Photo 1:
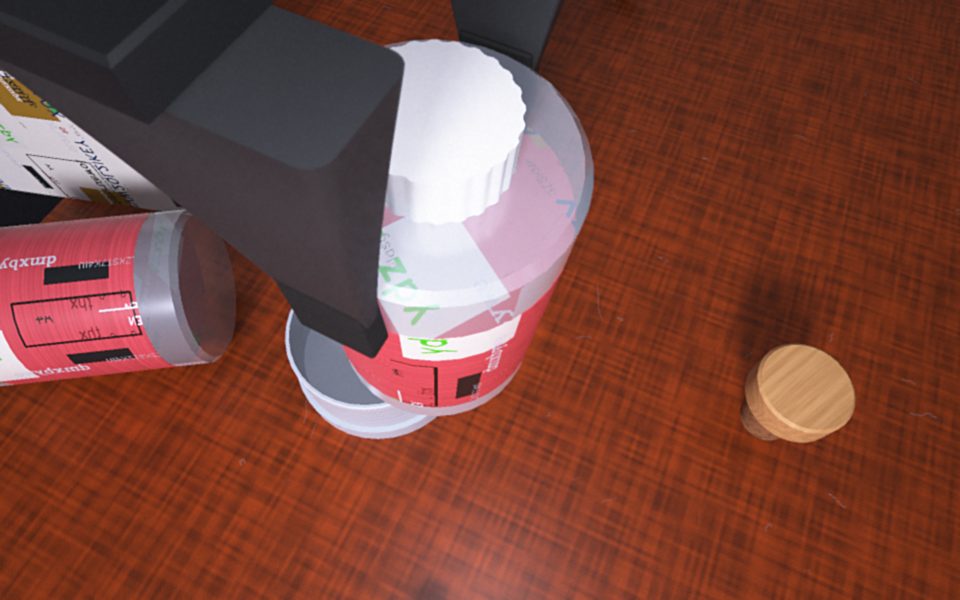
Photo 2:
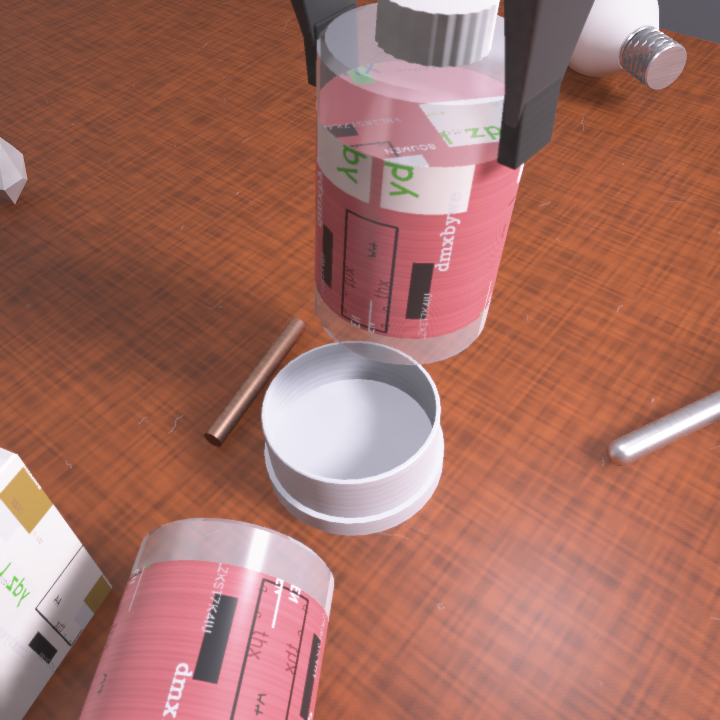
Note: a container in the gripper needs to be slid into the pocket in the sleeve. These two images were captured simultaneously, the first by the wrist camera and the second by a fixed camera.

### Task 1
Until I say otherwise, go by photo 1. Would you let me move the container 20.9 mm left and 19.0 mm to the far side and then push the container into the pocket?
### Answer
Not yet. Tilt the container's rear end 2° left and 6° to the far side, pivoting on its leading end. Then make that move, and guide it straight in.
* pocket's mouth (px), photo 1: (371, 325)
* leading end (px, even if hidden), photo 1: (437, 325)
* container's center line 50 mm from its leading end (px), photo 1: (436, 252)
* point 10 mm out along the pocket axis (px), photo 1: (366, 313)
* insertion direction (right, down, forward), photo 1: [0.00, 0.46, 0.89]
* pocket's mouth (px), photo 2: (350, 405)
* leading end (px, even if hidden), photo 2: (399, 306)
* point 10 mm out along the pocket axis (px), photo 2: (348, 387)
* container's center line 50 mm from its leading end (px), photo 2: (416, 176)
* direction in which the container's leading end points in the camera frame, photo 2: [-0.05, 0.69, 0.72]
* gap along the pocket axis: 25.5 mm
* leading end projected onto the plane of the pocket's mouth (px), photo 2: (400, 356)
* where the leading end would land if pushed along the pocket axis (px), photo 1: (441, 356)
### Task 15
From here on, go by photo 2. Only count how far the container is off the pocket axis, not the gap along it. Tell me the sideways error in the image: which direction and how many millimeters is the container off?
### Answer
Right, 18.5 mm
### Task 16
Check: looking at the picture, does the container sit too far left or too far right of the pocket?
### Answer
Too far right
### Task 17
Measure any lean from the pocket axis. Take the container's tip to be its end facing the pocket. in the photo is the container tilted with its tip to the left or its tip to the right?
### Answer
left
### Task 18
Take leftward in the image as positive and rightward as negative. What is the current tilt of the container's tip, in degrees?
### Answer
6°
